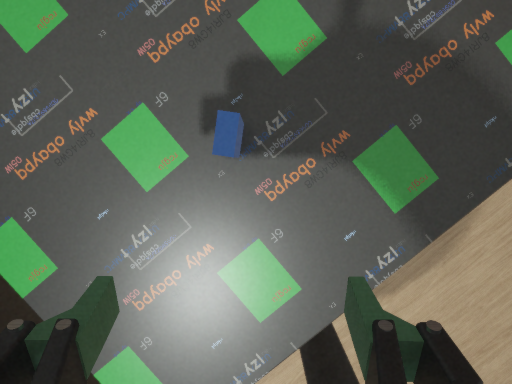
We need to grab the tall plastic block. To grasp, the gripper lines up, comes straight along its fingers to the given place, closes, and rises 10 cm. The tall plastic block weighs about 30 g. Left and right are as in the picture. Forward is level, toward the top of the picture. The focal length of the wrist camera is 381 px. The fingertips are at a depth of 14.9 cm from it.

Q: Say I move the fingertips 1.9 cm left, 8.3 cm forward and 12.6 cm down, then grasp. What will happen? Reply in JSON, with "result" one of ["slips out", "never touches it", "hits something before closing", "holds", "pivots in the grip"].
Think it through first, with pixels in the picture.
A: Open fingertips: (152, 116) and (280, 116)
Their height above the table: 6.1 cm
Way in: clear.
The fingers overlap it by 2.5 cm from their tips.
Width at the pads: 1.7 cm
Once gripped, the pads press on it head-on.
Weight: about 30 g
Center of mass: (230, 137)
The pads can hold that.
Answer: {"result": "holds"}

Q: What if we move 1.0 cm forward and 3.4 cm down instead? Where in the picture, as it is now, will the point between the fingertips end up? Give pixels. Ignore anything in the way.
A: (235, 248)

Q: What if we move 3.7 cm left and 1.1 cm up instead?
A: (127, 305)

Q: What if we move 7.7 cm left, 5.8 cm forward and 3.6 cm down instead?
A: (72, 148)

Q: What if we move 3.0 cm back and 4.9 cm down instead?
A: (237, 316)

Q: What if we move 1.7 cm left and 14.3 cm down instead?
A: (221, 228)

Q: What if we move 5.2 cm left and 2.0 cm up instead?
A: (74, 315)

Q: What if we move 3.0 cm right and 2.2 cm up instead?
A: (315, 318)

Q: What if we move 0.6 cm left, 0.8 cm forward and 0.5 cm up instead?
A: (214, 279)
